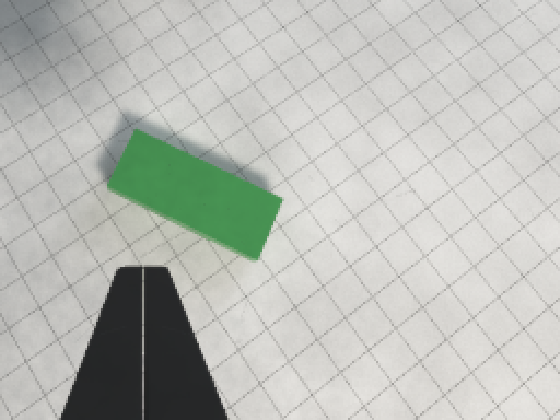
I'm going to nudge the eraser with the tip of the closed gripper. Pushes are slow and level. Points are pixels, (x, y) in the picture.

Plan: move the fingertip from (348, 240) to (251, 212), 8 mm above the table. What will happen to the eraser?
It slides along with almost no turn.
